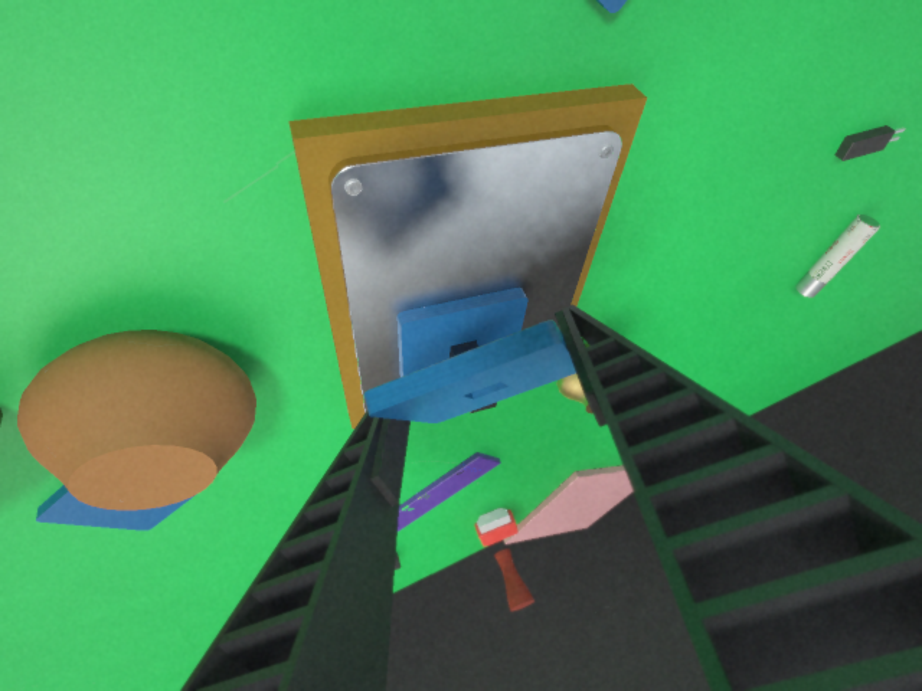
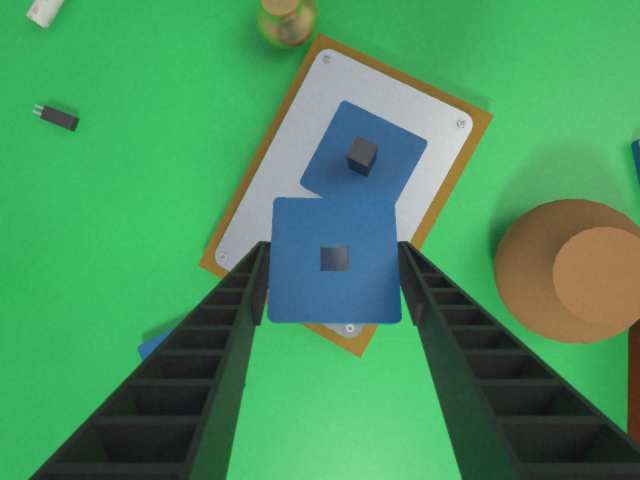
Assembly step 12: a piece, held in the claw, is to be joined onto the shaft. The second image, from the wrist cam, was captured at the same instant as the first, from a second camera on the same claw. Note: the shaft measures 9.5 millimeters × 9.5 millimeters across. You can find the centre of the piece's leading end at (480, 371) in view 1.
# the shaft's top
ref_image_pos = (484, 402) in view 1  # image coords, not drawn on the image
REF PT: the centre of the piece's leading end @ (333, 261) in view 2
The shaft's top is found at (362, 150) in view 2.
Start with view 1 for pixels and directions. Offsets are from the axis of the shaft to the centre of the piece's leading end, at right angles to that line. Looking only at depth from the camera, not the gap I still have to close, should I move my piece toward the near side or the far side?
Toward the far side.
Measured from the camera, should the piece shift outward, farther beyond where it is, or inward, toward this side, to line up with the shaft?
Outward
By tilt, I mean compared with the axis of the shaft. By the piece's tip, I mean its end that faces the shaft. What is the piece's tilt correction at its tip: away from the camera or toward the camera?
The tip needs 20° away from the camera.
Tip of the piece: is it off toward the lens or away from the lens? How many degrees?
Toward the lens, 20°
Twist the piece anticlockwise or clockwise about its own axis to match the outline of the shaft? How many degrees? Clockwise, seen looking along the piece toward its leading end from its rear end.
28 degrees clockwise
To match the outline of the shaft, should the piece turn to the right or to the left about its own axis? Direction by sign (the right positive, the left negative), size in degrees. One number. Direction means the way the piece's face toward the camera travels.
28
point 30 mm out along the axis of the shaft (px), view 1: (519, 482)
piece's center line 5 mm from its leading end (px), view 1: (486, 389)
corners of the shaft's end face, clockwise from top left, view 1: (472, 398), (499, 391), (496, 406), (470, 413)
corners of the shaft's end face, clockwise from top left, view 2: (357, 135), (378, 145), (367, 166), (346, 156)
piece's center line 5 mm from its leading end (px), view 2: (334, 257)
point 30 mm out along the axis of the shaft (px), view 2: (361, 127)
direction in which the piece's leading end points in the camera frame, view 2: [-0.04, 0.32, 0.95]
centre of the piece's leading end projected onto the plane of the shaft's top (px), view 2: (336, 259)
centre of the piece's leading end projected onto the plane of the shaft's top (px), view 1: (459, 325)
